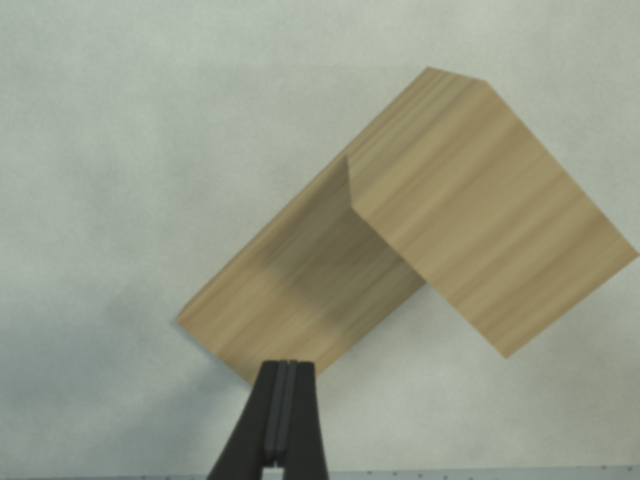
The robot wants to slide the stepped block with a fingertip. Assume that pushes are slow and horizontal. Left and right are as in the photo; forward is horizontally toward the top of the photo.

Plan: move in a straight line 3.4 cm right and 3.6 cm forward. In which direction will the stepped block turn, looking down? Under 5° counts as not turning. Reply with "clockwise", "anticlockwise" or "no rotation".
no rotation

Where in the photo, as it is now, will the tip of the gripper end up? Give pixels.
(432, 233)

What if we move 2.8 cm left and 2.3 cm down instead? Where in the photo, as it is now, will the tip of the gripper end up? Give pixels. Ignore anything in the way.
(199, 324)

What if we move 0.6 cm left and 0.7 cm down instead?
(267, 352)
